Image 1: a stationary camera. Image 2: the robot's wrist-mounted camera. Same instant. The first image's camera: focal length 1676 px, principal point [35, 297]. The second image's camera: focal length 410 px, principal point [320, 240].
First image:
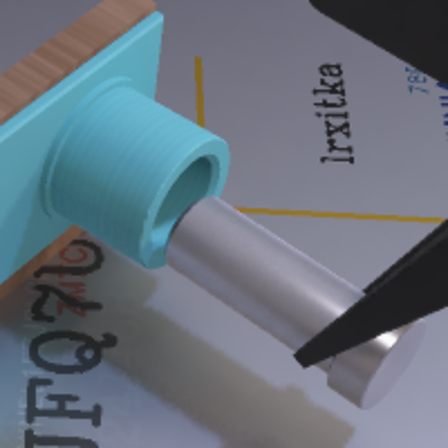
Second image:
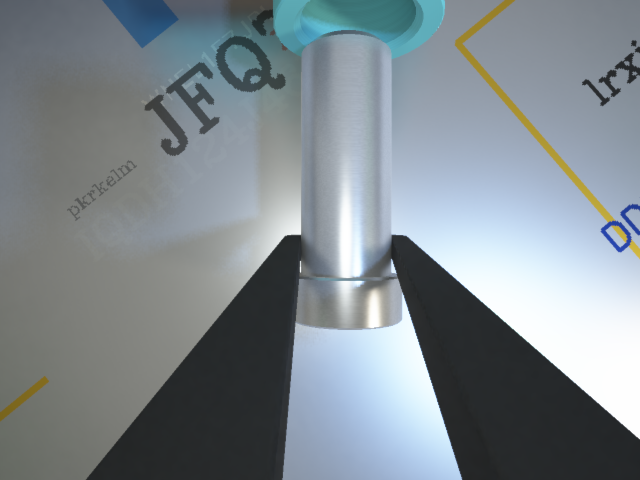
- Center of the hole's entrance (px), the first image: [185, 204]
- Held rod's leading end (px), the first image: [186, 227]
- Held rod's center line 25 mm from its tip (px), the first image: [259, 275]
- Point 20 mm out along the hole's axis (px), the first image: [245, 239]
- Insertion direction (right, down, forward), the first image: [-0.76, -0.49, 0.42]
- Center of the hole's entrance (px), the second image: [357, 27]
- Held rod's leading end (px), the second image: [346, 49]
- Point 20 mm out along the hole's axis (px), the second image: [360, 107]
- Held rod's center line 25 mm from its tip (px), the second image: [345, 146]
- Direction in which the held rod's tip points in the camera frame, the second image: [0.00, -1.00, 0.01]
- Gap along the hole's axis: 3 mm
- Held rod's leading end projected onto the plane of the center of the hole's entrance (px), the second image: [345, 38]
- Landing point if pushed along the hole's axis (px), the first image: [178, 222]

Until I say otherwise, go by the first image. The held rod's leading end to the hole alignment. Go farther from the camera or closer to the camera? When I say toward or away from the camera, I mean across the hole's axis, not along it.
Closer

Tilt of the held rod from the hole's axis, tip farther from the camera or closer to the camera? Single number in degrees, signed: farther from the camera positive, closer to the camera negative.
-1

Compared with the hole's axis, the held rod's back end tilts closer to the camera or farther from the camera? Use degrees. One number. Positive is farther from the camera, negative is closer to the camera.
1

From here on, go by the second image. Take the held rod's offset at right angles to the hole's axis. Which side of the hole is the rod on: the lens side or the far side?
the far side
